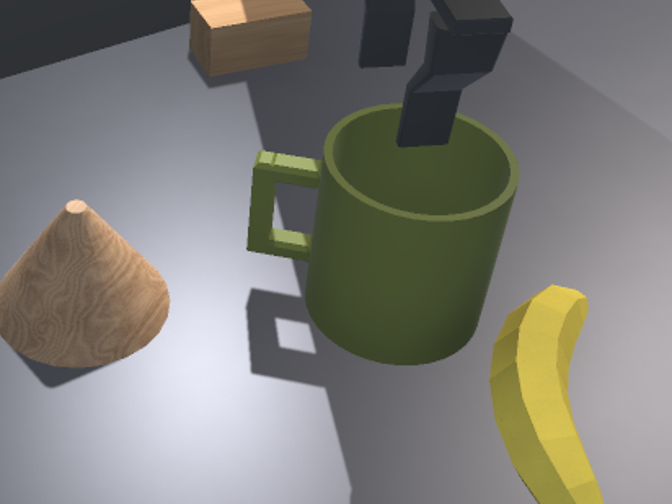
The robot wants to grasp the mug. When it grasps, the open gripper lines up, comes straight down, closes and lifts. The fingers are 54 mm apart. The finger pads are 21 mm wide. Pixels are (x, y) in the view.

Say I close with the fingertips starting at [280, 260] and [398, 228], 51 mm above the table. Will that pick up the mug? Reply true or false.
true
